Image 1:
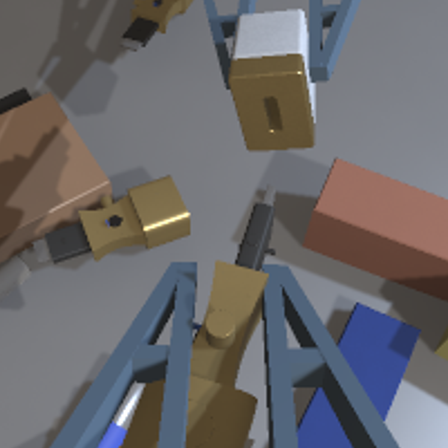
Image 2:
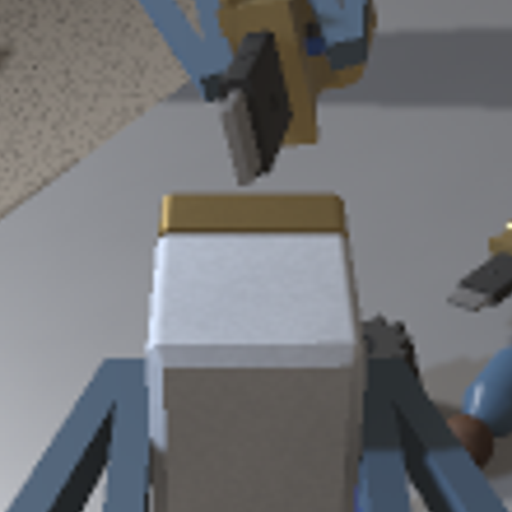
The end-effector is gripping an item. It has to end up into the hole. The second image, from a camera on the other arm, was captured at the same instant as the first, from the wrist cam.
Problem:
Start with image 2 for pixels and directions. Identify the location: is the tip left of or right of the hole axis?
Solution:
Left

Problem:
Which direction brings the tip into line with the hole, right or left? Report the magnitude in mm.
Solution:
Right, 1 mm

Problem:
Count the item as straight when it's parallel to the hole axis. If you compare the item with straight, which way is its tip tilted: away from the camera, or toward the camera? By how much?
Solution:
Toward the camera, 2 degrees

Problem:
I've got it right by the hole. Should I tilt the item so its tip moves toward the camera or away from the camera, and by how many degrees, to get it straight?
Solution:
Tip away from the camera, 2°

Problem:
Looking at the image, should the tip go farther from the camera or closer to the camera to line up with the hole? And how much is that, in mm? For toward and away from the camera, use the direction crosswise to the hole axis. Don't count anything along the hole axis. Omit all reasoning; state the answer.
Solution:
Farther, 3 mm

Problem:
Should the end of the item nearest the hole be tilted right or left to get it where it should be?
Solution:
right

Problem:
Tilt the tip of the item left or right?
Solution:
Right

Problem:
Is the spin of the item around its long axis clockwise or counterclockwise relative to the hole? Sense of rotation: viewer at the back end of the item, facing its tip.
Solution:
Clockwise
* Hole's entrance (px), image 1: x=273, y=115
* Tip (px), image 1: x=270, y=198
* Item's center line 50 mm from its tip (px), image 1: x=191, y=436
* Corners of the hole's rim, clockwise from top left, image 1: x=262, y=98, x=275, y=97, x=283, y=131, x=270, y=132
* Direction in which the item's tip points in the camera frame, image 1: [0.29, -0.73, 0.62]
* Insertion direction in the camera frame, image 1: [0.11, -0.71, 0.69]
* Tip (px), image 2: x=235, y=148
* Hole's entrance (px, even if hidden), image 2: x=251, y=304
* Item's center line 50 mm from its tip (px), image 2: x=301, y=4
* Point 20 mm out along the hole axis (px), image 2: x=249, y=202
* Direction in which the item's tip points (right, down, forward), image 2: [-0.20, 0.36, -0.91]
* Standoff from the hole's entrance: 27 mm
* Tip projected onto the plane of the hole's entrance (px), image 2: x=236, y=278
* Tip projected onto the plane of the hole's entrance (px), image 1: x=277, y=105

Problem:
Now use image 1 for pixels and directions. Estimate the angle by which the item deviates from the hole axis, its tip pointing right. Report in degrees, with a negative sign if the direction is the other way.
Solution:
+11

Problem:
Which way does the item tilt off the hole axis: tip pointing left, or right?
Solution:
Right
